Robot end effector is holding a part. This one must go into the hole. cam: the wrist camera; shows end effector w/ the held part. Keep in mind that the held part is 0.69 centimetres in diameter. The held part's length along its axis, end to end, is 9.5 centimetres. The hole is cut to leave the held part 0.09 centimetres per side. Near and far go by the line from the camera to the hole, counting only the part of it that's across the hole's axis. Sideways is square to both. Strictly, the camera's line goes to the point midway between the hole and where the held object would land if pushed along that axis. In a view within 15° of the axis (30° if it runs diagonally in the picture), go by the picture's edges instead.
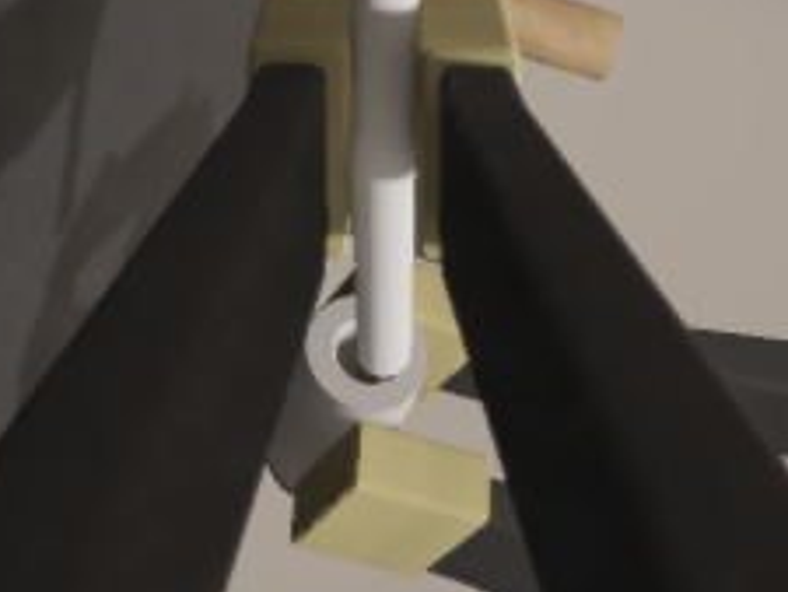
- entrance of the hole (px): (367, 351)
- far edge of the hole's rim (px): (380, 326)
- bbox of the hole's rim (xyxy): [336, 322, 398, 382]
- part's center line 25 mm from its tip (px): (383, 228)
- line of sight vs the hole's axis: 31 degrees
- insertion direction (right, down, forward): [-0.22, 0.68, 0.69]
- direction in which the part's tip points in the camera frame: [0.02, 0.77, 0.64]
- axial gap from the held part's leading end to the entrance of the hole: 8.8 mm
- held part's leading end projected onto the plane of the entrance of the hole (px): (367, 384)
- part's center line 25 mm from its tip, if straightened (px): (435, 249)
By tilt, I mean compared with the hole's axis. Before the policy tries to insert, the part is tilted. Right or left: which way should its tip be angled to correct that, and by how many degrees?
Left, 15 degrees
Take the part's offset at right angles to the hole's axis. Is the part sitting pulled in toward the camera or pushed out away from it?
Pulled in toward the camera, 4.4 mm.
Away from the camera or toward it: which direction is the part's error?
Toward the camera.
